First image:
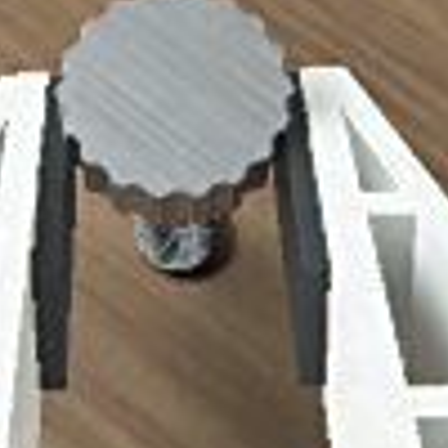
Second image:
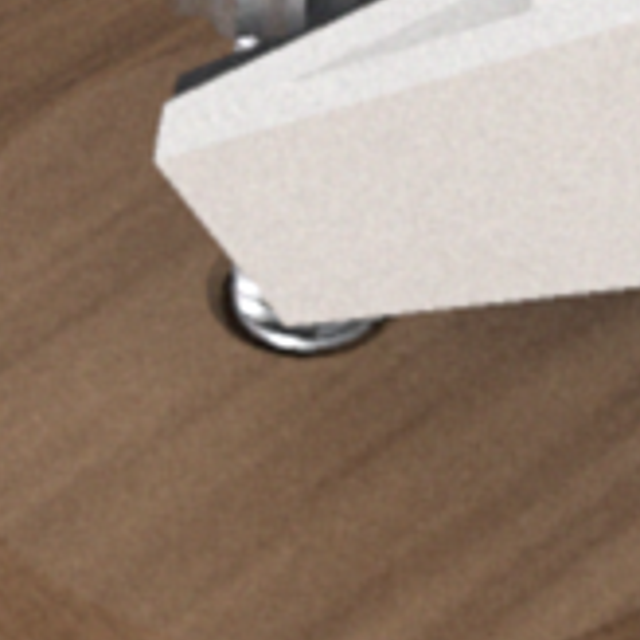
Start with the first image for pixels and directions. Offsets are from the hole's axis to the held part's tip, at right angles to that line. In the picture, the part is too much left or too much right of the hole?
Too much left
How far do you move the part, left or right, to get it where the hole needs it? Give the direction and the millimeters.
1.5 mm right
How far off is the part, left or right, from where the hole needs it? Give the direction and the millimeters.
1.5 mm left
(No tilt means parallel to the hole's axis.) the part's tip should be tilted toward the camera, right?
yes
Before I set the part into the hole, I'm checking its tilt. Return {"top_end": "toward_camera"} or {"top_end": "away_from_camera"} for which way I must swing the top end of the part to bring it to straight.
{"top_end": "away_from_camera"}
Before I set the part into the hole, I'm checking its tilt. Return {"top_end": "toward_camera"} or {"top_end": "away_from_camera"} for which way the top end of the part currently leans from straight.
{"top_end": "toward_camera"}
